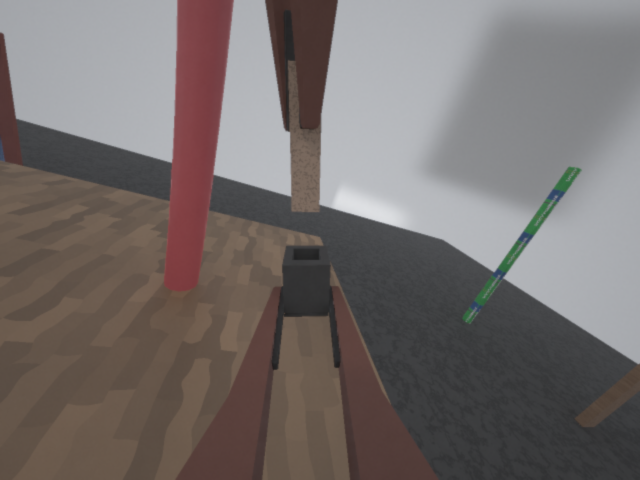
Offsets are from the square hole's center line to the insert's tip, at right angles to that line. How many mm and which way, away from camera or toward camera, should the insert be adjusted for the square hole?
1.6 mm toward the camera.
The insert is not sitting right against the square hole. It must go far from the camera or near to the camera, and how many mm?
Near to the camera, by 1.6 mm.
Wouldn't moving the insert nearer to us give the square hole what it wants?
Yes
